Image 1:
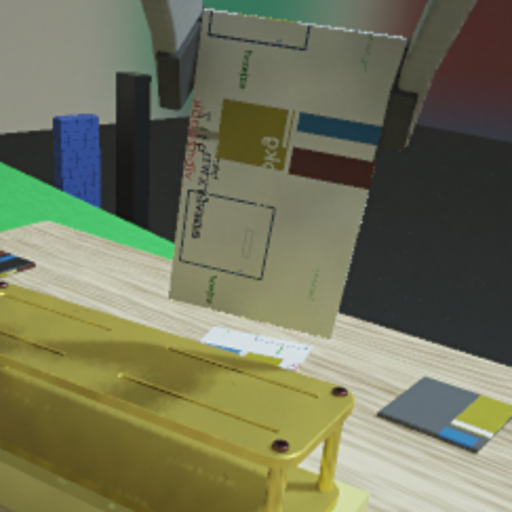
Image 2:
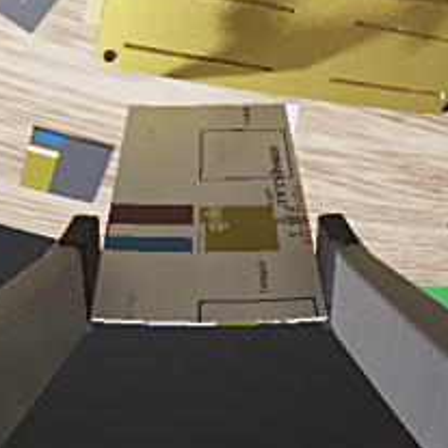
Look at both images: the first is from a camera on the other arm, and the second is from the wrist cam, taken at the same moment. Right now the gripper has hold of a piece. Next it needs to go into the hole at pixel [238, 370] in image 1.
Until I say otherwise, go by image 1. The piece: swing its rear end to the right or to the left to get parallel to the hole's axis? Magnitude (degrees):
5° left
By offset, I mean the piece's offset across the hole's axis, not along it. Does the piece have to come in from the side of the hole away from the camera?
Yes
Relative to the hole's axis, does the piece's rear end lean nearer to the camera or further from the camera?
nearer
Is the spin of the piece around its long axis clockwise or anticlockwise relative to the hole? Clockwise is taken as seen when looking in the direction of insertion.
anticlockwise
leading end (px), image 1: [247, 318]
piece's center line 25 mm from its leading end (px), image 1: [261, 244]
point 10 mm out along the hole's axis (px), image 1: [240, 341]
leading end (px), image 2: [207, 105]
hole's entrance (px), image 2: [201, 59]
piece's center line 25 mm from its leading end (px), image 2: [207, 153]
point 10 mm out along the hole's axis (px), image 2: [203, 75]
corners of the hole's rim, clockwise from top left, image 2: [127, 44], [271, 69], [269, 72], [127, 47]
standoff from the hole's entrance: 13.4 mm
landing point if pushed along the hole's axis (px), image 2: [203, 83]
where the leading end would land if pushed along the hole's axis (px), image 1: [244, 355]
